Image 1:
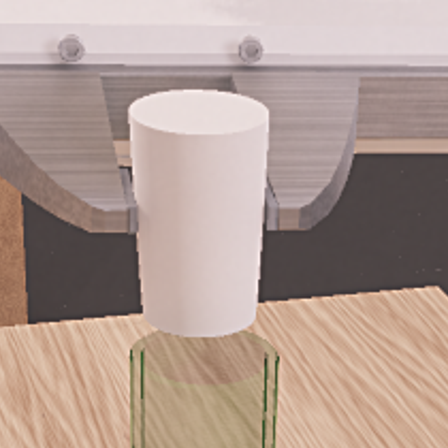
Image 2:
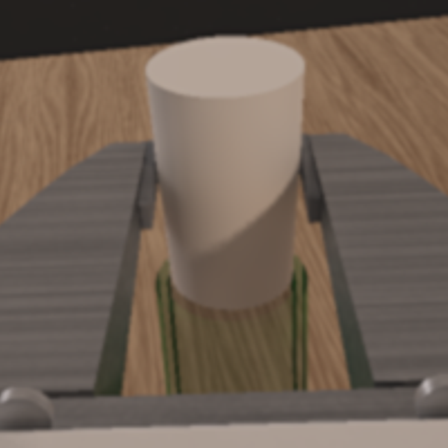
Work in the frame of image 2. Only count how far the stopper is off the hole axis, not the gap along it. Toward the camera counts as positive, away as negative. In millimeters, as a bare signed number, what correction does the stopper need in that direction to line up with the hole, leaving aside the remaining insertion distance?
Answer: -5.3
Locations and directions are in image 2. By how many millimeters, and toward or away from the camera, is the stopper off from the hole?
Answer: 5.3 mm toward the camera.
